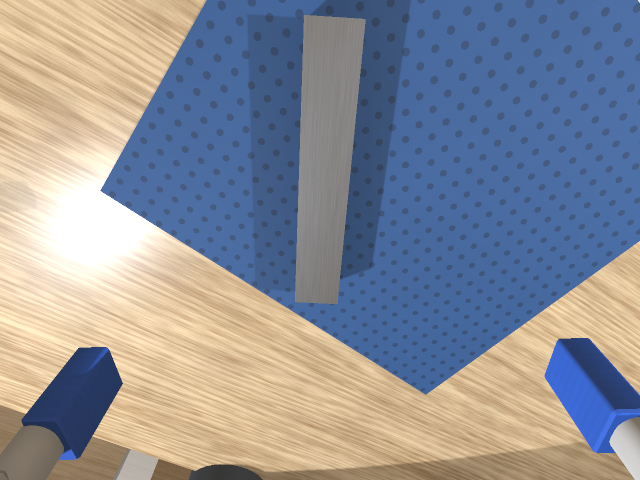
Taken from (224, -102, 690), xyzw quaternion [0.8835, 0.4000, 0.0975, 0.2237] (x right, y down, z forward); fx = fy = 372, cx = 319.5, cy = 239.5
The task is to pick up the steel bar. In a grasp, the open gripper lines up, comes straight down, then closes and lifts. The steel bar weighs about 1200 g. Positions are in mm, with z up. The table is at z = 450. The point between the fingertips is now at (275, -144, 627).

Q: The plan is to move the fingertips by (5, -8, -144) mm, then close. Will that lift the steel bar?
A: No.

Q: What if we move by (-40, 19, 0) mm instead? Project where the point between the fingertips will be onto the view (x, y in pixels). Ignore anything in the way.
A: (264, 192)

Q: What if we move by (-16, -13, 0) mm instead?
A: (241, 350)

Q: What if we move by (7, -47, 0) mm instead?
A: (219, 454)

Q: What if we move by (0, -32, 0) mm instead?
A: (238, 419)
